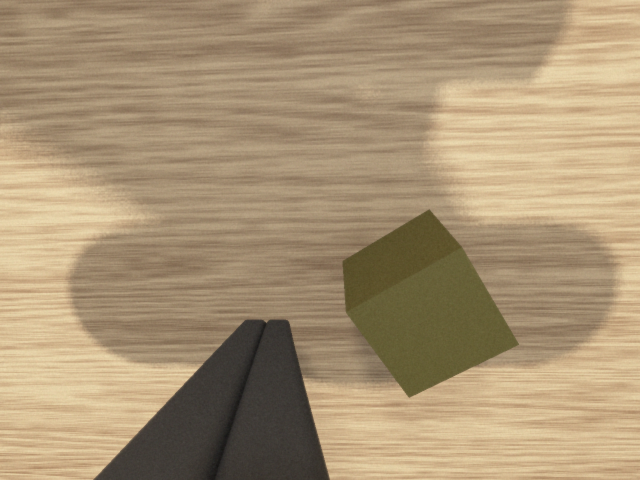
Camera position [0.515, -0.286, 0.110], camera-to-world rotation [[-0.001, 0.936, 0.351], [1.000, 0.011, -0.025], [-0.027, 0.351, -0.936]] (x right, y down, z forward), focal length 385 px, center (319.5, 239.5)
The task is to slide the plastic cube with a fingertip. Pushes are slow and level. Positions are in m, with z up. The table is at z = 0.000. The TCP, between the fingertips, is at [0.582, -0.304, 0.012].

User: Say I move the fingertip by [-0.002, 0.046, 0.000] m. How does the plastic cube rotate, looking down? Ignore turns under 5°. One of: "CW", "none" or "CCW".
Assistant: CCW
